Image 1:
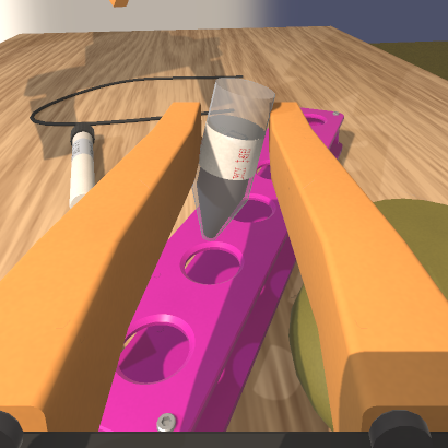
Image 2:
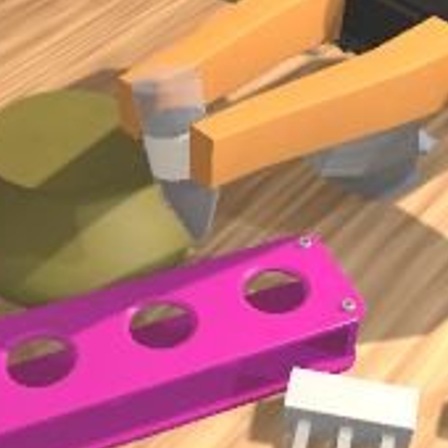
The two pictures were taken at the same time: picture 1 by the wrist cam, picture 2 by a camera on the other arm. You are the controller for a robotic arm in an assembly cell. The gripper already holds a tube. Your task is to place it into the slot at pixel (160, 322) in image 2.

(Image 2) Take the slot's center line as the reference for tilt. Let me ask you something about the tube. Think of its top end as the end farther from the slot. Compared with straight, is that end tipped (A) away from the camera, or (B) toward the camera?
A
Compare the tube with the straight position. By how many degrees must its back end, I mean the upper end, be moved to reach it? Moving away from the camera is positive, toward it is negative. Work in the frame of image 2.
-10°
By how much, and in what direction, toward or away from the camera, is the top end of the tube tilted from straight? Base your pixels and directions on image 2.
10° away from the camera
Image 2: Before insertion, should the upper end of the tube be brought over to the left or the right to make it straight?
right
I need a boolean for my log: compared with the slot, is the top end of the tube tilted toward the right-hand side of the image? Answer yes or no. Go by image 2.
no
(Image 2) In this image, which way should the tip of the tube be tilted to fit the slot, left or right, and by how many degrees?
Left, 10 degrees
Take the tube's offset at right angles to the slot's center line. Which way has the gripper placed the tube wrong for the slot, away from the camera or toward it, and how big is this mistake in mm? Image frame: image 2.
Away from the camera, 11.3 mm.
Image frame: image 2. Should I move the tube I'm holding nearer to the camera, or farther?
I should move it nearer.
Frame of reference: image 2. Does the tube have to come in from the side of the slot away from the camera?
Yes
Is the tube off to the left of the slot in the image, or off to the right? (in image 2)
It's off to the right.
